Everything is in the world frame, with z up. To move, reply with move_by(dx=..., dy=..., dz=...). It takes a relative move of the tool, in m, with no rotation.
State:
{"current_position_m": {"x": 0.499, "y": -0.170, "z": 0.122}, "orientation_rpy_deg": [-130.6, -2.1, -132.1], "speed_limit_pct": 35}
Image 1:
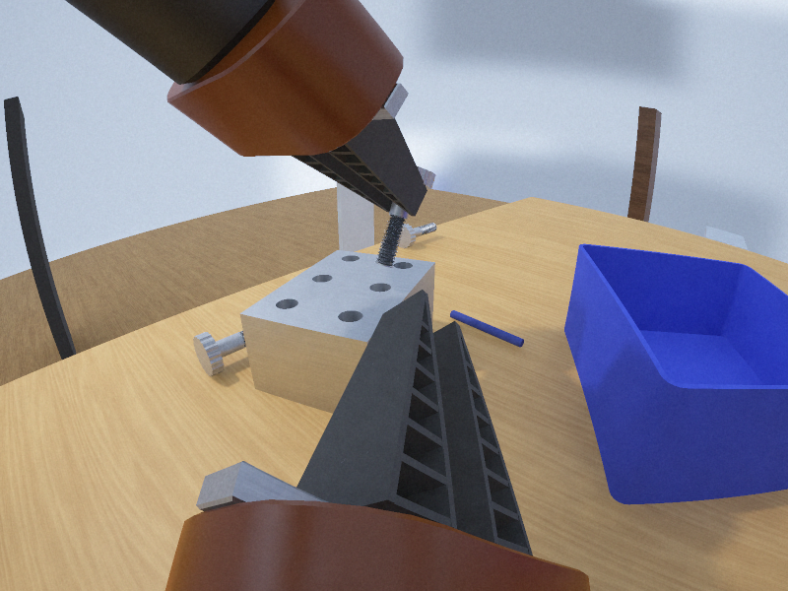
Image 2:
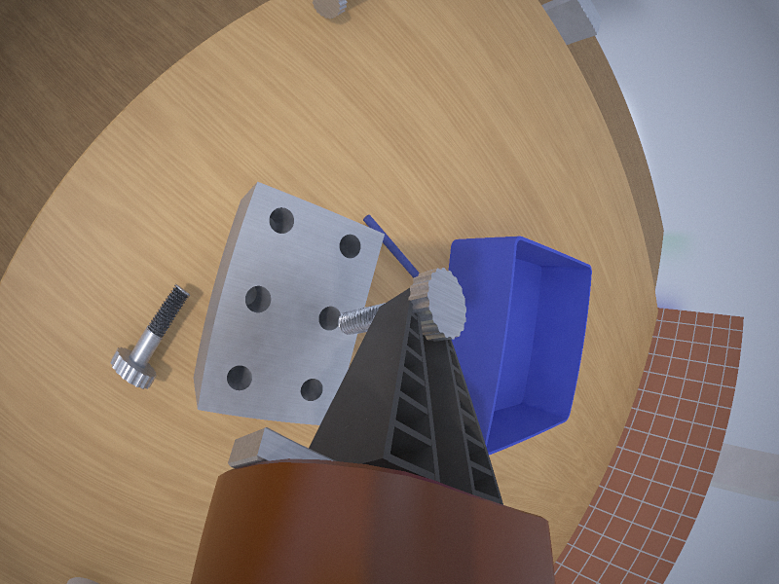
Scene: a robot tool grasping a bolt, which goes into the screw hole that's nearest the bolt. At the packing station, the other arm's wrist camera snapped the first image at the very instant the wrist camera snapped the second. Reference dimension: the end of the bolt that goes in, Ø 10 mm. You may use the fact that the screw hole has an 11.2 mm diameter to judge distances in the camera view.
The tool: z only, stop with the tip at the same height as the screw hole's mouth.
move_by(dx=0.000, dy=0.000, dz=-0.012)
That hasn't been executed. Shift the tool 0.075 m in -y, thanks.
move_by(dx=0.000, dy=-0.075, dz=0.000)
